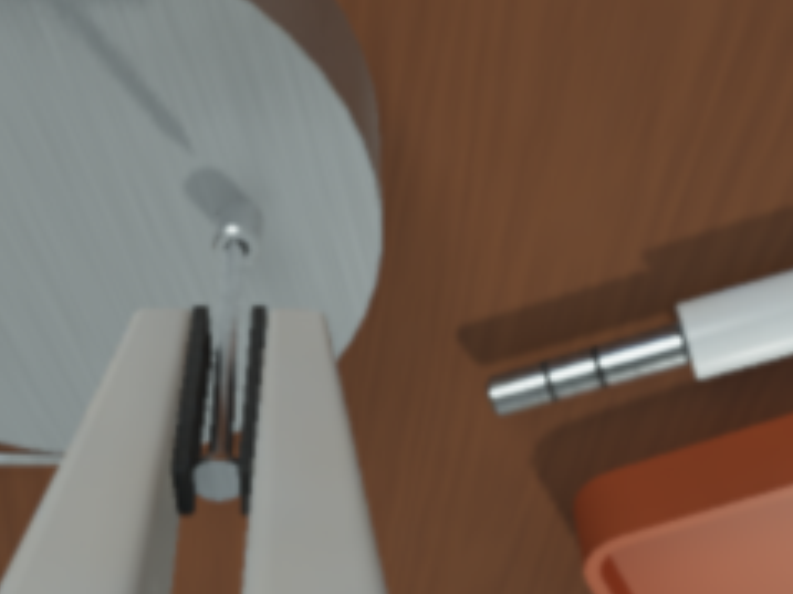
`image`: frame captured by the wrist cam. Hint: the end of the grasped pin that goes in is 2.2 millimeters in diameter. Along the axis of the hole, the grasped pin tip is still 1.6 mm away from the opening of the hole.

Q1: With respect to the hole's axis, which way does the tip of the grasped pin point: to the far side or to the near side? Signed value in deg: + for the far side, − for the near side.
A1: 3.3

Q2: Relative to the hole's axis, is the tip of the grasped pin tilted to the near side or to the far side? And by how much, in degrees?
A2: 3.3° to the far side

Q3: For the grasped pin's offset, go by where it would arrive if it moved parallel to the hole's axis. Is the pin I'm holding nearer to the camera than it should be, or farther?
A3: It's nearer than it should be.

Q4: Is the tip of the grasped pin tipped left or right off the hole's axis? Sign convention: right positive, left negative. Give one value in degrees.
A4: -1.4

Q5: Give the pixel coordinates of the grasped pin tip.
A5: (234, 238)

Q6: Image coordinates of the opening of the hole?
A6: (237, 249)

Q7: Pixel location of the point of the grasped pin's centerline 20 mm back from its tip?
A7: (226, 355)

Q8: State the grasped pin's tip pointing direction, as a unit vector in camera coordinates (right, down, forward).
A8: [-0.03, -0.67, 0.74]

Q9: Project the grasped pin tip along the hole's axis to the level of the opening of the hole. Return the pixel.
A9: (235, 229)

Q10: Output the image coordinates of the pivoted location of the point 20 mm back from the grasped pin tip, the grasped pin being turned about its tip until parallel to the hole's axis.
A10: (221, 363)

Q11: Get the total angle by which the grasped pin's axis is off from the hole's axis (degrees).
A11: 3.6
